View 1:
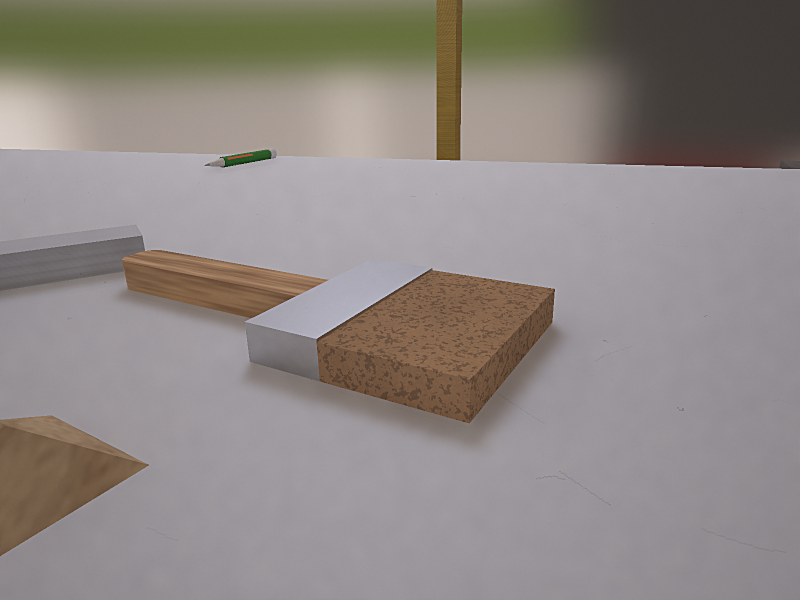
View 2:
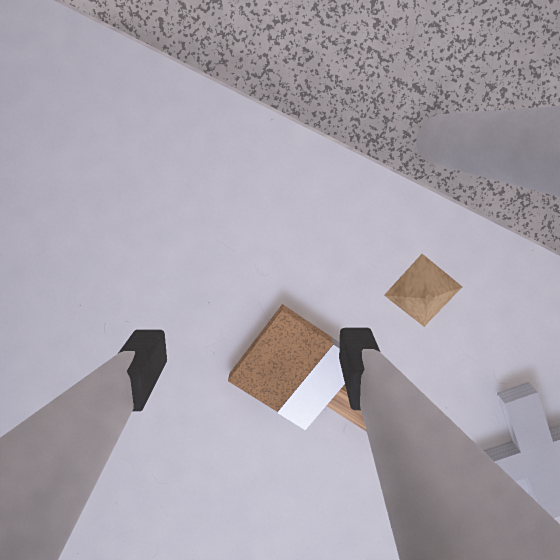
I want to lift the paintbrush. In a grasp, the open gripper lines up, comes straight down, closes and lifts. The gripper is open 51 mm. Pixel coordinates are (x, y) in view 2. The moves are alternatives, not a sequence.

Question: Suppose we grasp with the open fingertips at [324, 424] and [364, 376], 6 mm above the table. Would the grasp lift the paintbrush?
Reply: Yes

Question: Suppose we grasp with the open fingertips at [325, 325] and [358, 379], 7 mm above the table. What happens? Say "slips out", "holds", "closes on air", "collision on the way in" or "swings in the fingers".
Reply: slips out

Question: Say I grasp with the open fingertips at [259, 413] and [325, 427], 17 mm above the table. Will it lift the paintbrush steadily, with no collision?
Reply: No

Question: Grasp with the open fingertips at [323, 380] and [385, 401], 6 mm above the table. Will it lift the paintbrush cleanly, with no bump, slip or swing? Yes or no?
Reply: No

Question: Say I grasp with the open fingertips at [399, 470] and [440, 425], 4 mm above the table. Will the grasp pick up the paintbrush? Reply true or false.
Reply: true

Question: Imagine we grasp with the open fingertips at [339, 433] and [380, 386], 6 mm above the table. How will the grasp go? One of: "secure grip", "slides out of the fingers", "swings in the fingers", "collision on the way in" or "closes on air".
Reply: secure grip

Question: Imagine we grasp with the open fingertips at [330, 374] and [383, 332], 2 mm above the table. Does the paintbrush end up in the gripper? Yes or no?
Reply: No

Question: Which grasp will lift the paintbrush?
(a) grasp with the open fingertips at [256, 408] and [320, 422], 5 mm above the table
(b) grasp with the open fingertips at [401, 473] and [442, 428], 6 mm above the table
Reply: (b)
